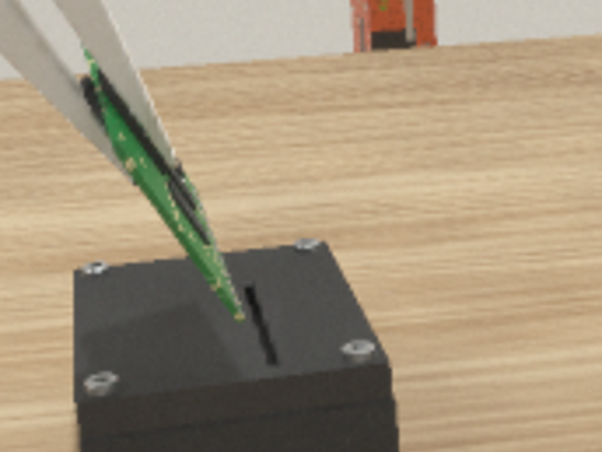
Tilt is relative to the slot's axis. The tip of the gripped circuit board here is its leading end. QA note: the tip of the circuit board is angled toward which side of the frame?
Right

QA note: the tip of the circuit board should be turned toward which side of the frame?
Left

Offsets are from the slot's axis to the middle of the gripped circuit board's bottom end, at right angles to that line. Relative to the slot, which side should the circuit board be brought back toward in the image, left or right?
Right

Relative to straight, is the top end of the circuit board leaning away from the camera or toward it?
It leans 17.9 degrees toward the camera.

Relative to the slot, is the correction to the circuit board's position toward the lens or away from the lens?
Away from the lens

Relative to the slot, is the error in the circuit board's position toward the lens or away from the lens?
Toward the lens

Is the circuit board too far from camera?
No
